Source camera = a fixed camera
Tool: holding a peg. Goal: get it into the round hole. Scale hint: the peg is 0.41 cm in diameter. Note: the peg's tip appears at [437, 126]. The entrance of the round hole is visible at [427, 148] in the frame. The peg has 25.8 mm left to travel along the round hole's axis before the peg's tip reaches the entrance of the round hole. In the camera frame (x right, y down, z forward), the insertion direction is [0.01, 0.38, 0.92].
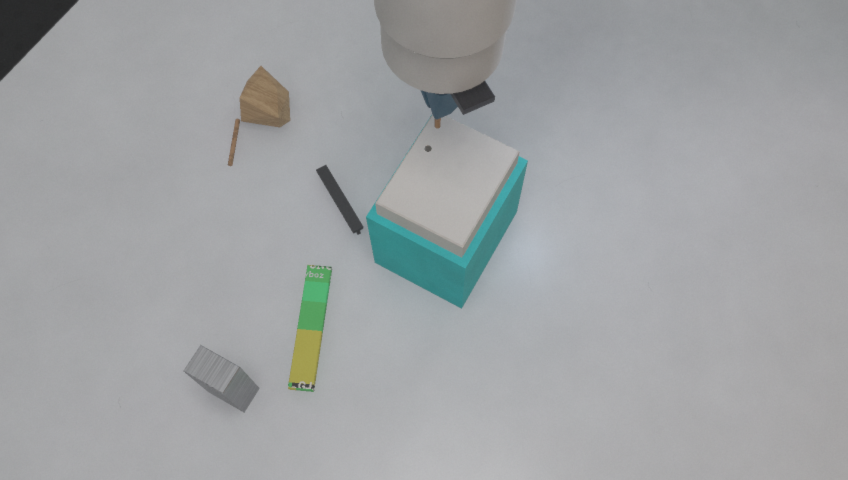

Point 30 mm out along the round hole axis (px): [427, 126]
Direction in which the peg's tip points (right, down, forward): [0.01, 0.38, 0.93]
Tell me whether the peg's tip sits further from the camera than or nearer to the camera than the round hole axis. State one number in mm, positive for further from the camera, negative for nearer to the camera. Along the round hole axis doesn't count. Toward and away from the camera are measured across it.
+2.6
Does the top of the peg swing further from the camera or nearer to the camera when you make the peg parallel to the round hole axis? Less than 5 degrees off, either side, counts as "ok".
ok
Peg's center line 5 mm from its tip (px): [437, 122]
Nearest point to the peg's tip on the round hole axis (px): [427, 129]
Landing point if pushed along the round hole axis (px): [437, 145]
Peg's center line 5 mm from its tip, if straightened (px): [437, 122]
